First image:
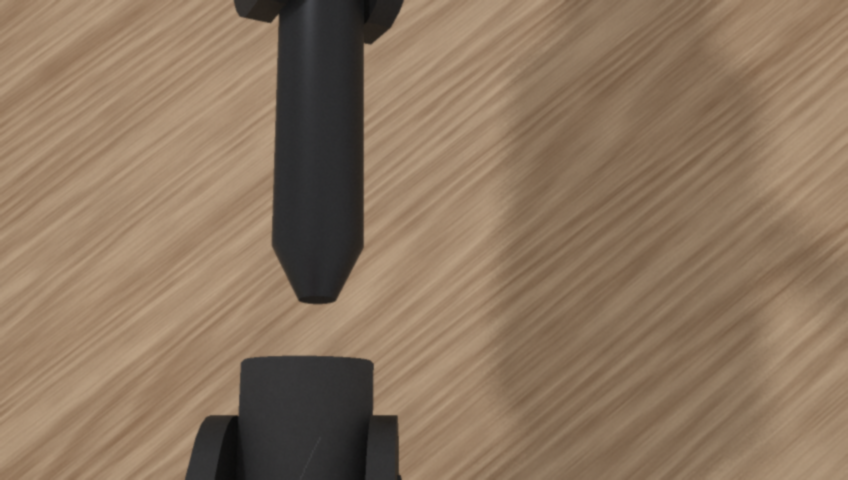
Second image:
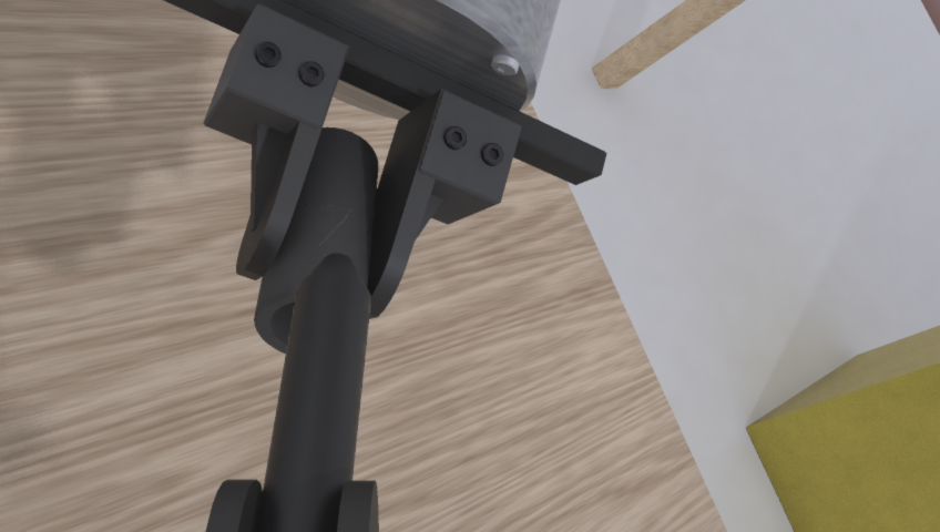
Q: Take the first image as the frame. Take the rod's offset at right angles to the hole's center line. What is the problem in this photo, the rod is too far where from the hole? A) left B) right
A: B
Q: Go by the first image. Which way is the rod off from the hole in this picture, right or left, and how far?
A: Right, 1.0 mm
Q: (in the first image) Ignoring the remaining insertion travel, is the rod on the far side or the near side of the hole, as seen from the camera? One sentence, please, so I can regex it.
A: It is on the near side.
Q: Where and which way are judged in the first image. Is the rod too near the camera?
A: Yes
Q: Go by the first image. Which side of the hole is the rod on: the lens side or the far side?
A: the lens side
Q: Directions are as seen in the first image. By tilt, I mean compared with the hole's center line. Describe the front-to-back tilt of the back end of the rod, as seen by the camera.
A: Leaning away from the camera
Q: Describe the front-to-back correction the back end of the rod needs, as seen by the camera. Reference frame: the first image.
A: Leaning toward the camera
